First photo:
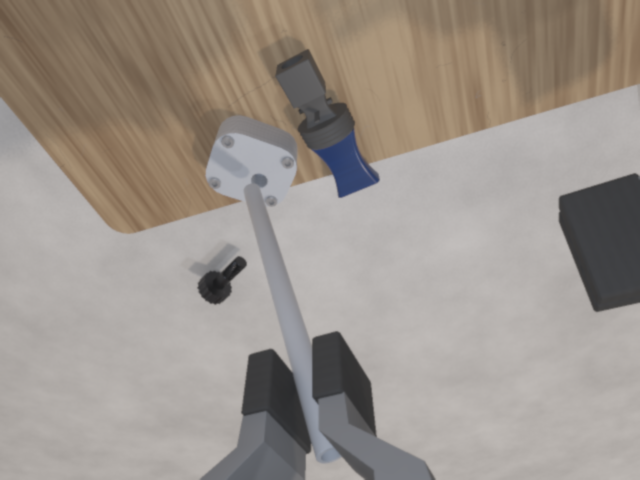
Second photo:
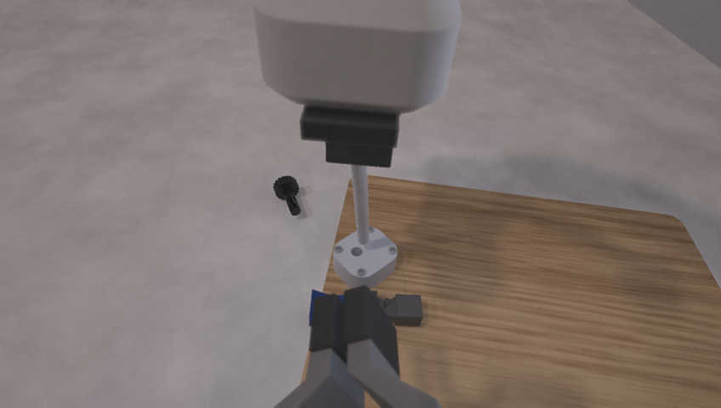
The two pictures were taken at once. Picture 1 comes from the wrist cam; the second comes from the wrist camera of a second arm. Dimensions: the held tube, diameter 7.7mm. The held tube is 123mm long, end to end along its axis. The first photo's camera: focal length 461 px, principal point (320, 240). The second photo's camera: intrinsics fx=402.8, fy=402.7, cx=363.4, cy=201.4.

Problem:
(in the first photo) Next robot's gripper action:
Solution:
Swing the held tube's back end 14 degrees left and 6 degrees farther from the camera, pivoting on its tip. Shift the held tube 2.5 mm right and 2.7 mm farther from the camera. Then slide it straight in.
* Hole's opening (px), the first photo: (259, 181)
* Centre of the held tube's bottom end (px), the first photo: (251, 190)
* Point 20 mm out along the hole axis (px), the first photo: (255, 206)
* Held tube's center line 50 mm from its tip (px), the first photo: (273, 262)
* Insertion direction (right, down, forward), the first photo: [-0.01, -0.65, 0.76]
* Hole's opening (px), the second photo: (356, 251)
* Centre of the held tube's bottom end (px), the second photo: (363, 239)
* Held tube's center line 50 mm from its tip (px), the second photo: (361, 200)
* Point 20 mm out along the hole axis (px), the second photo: (358, 231)
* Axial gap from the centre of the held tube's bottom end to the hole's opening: 12.6 mm
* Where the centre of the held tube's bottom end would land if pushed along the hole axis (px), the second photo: (362, 251)
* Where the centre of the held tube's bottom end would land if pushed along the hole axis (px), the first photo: (254, 175)
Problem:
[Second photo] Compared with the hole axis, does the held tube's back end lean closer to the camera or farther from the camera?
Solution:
Closer
